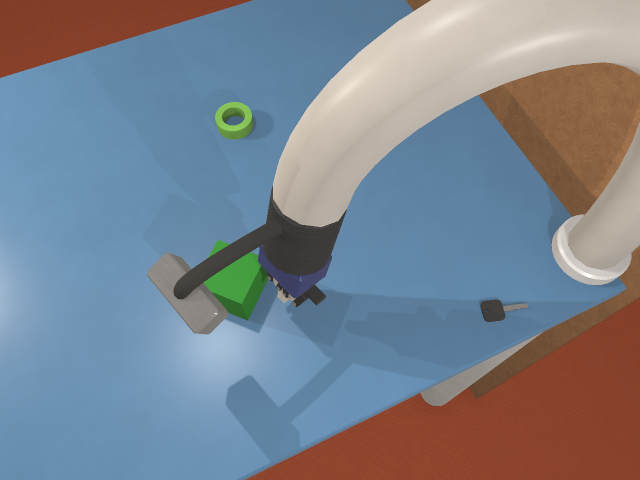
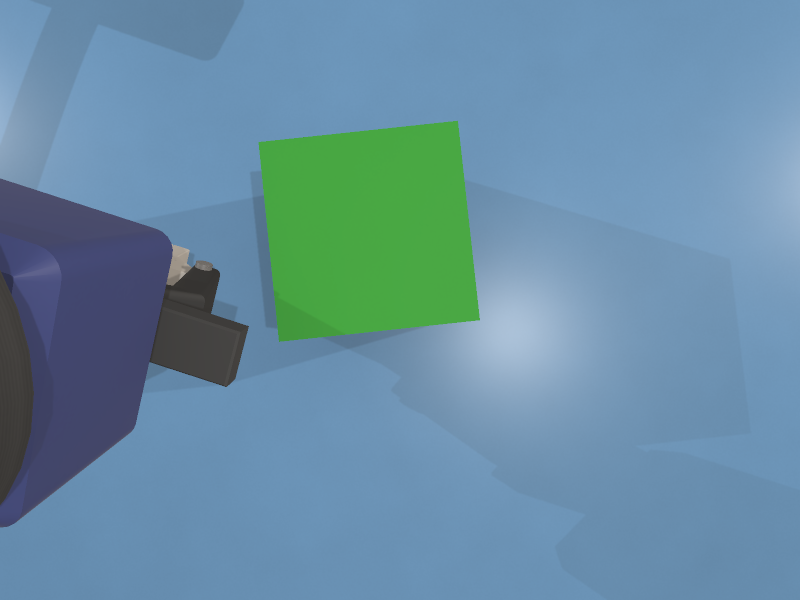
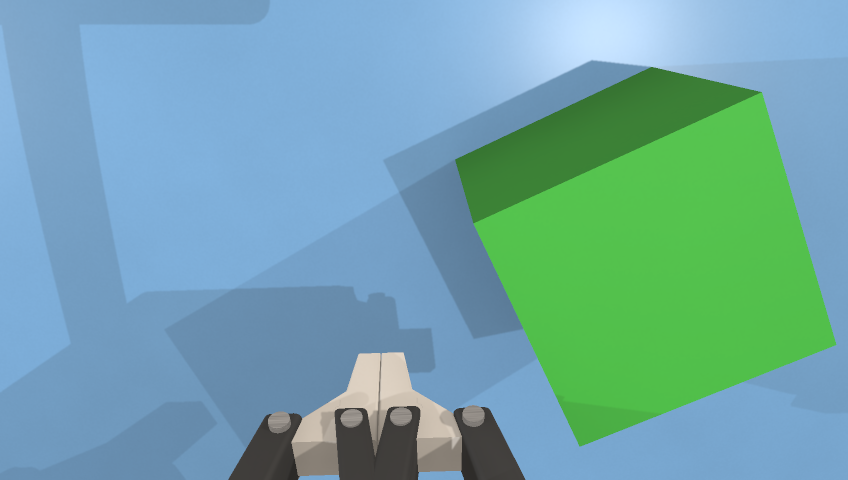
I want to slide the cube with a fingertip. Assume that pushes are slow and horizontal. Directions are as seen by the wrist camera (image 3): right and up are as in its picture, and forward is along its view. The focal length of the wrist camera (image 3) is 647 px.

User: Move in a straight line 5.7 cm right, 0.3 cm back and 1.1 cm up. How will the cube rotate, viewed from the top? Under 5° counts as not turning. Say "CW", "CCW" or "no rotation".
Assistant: CCW

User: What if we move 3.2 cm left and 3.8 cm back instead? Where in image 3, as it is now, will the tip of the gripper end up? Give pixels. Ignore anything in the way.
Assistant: (194, 410)

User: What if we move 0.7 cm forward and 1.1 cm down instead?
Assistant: (383, 406)
